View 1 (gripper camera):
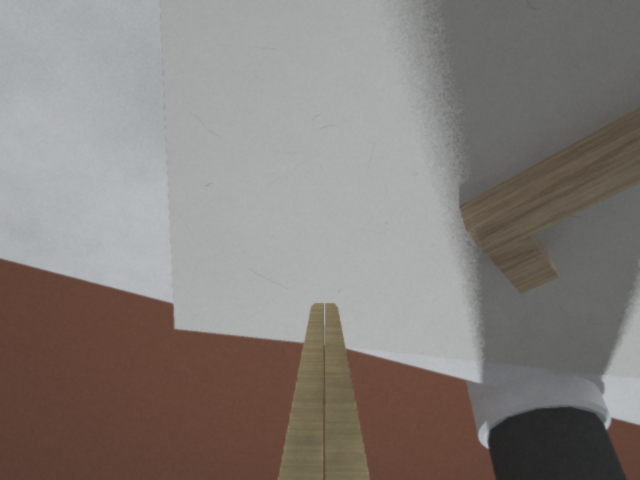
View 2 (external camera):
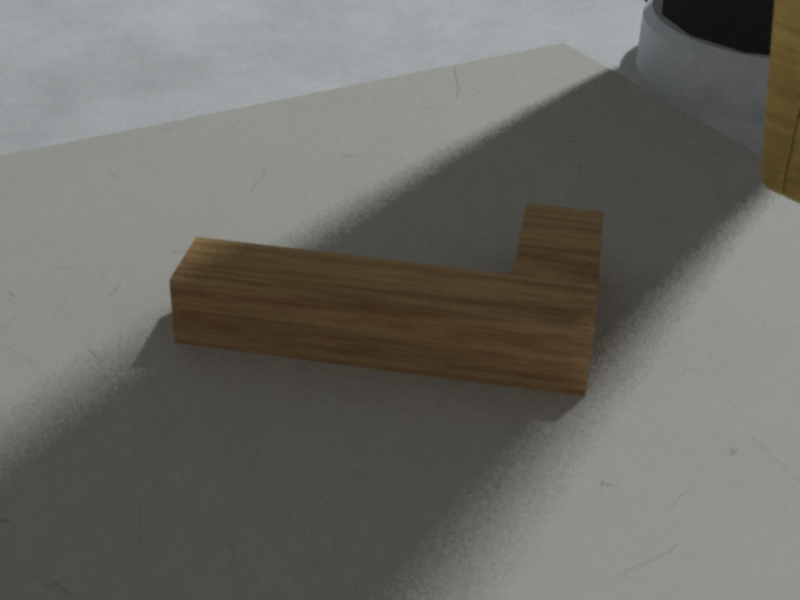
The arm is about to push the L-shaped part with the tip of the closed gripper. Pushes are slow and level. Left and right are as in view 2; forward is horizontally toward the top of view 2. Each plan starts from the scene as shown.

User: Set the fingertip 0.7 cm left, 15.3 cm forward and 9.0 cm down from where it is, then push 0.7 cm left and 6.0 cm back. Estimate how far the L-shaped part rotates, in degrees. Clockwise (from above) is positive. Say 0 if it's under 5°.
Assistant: 30

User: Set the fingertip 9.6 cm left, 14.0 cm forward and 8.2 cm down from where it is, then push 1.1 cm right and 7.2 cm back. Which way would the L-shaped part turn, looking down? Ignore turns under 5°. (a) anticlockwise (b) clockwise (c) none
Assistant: a

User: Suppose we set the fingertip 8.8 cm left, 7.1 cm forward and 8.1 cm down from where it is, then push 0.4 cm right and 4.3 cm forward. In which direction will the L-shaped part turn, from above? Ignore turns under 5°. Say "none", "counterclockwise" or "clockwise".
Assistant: clockwise

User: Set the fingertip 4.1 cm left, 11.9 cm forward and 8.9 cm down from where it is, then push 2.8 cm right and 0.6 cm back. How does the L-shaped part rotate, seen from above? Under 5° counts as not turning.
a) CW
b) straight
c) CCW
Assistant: a

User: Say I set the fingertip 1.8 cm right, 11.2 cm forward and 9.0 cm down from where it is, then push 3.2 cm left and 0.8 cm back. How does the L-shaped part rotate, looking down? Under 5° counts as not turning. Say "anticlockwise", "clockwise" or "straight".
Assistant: straight

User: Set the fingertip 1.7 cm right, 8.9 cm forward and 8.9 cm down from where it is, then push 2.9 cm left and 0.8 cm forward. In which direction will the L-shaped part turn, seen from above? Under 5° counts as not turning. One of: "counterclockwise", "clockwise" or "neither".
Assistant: neither
